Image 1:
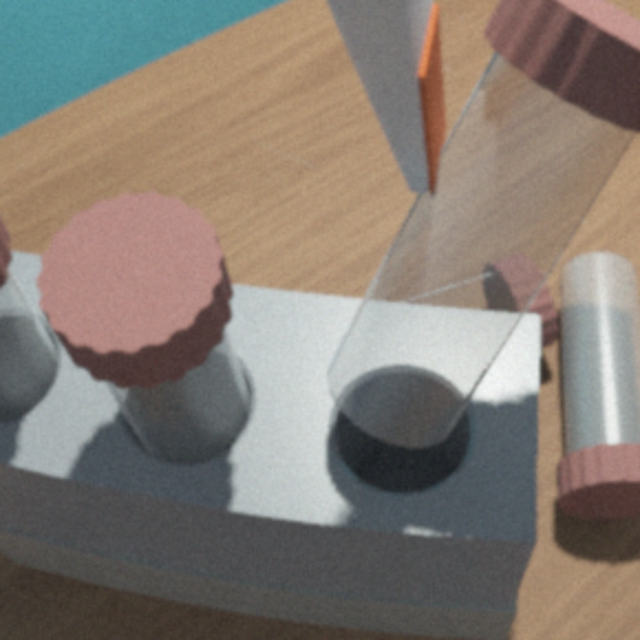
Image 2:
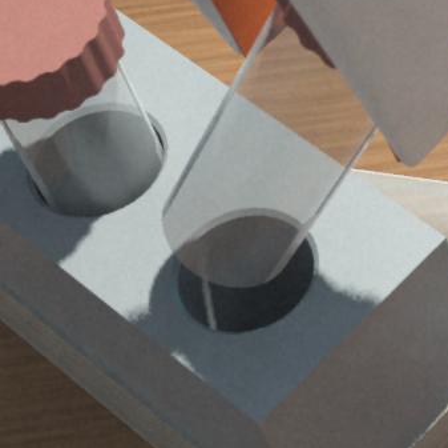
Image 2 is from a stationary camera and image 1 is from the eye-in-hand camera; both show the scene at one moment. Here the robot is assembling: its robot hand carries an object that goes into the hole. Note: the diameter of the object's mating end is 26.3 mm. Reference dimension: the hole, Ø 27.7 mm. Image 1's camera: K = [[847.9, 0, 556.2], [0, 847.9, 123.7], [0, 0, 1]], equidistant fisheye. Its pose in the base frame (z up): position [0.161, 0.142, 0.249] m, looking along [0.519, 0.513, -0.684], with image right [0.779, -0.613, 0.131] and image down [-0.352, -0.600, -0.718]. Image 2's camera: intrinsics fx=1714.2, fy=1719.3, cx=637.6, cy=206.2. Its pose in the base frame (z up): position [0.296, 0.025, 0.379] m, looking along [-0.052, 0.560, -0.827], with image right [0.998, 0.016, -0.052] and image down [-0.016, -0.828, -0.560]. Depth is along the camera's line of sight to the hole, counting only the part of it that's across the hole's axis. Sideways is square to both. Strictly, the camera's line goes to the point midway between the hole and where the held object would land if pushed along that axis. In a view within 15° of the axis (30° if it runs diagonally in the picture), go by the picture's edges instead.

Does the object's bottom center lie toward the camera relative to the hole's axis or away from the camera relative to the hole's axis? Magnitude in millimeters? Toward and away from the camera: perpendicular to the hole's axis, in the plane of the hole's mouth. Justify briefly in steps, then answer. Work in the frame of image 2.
Image 2: bottom at [226, 232], hole at [244, 269]
Image 1: bottom at [388, 400], hole at [402, 427]
Let g be the gap along the axis, d the offset away from image 2's camera, and s the offset to the right in image 2
s ≈ -0.2 mm
In image 2 it looks 8.1 mm out along the axis: 0.58 g + 0.81 d = 8.1
In image 1 it looks -2.4 mm across the axis (right is positive): -0.85 d + 0.52 s = -2.4
Solving: g = 10.2 mm, d = 2.7 mm
=> Away, 2.7 mm
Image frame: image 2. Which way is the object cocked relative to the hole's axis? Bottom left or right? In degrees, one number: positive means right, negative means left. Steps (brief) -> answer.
Bottom at [226, 232]
50 mm back along its center line: [319, 83]
If it were straight, that would be at [153, 73]
The difference has a component of 147.1 px right
At about 5.81 px/mm, that's 147.1 / 5.81 = 25.3 mm
Its top leans asin(25.3 / 50) = 30° that way, so its bottom points left
=> -30
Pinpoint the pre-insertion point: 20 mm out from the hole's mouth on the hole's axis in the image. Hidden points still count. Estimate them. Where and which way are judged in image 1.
[400, 380]
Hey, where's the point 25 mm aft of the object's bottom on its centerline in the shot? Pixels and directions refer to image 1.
[444, 303]
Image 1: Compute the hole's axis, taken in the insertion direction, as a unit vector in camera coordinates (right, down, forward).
[-0.13, 0.72, 0.68]
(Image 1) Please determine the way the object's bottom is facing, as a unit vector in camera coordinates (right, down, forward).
[-0.49, 0.83, 0.26]
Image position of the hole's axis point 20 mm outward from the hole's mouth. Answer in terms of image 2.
[219, 214]
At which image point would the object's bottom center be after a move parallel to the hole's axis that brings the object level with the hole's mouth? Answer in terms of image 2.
[239, 260]
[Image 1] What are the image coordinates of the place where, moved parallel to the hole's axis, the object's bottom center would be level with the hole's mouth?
[390, 422]
